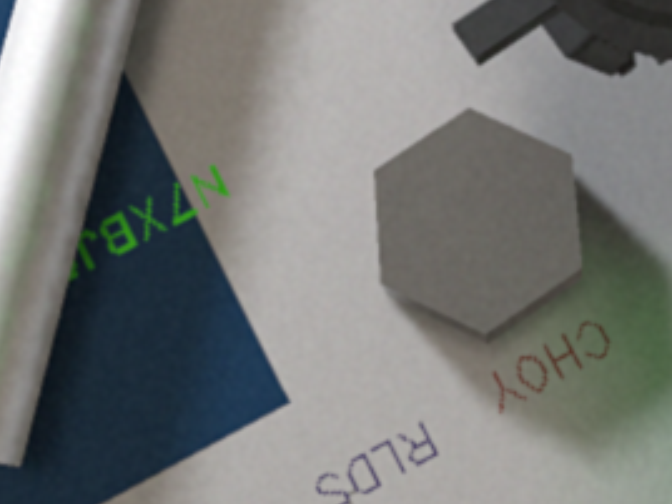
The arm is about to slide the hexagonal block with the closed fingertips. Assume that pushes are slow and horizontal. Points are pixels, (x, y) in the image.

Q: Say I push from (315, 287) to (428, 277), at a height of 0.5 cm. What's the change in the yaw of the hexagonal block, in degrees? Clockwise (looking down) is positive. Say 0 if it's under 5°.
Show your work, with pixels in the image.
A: In the image, it goes mostly right.
The center of mass is at (478, 225).
The push's line passes below the center of mass.
Pushing right, below the center of mass, turns it counterclockwise.
Answer: -24
